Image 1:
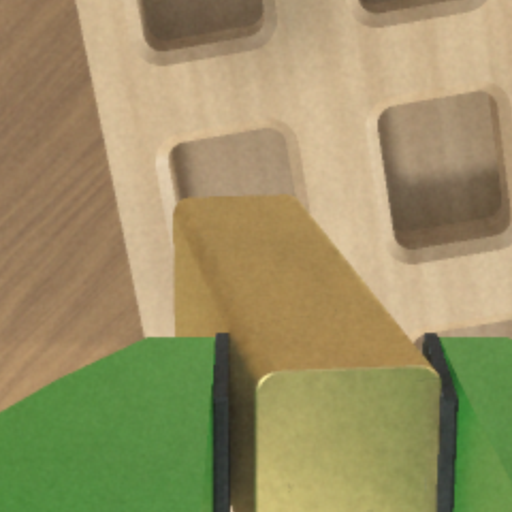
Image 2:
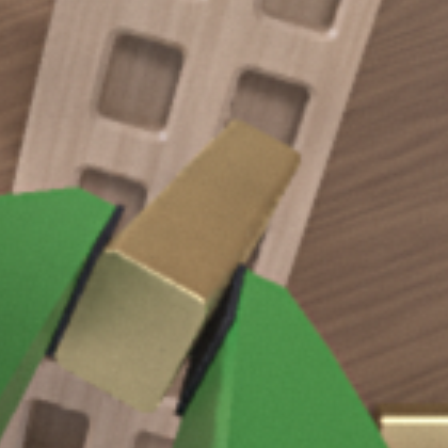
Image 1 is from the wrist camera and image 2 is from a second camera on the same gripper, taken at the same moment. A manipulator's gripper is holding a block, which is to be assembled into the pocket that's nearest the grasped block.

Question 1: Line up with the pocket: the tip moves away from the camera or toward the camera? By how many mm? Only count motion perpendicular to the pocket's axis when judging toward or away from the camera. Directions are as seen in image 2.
0.8 mm toward
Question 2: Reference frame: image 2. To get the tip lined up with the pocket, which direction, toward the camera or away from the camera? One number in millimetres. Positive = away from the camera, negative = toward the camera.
-0.8
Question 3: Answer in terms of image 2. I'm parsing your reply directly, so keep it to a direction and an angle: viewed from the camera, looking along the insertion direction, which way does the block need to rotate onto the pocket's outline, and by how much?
counterclockwise 10.0°
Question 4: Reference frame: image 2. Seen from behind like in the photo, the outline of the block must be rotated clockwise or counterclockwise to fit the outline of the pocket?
counterclockwise
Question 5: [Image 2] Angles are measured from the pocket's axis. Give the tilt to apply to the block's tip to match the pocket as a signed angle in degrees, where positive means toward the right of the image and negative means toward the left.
-8.1°
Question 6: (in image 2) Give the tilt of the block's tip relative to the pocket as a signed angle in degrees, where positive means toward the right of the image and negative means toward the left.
+8.1°
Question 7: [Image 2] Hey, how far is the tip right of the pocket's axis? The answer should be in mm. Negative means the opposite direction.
-0.5
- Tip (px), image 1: [238, 276]
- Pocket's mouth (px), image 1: [236, 210]
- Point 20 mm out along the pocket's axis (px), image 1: [235, 253]
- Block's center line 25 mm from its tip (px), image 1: [273, 342]
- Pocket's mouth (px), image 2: [263, 123]
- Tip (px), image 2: [246, 178]
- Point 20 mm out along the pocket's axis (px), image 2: [255, 153]
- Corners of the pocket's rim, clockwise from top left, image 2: [240, 69], [312, 91], [285, 175], [215, 154]
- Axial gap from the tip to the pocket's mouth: 32.1 mm
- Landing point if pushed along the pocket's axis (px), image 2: [260, 126]
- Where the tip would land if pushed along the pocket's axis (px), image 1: [239, 202]
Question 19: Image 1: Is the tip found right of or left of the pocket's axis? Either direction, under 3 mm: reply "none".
none
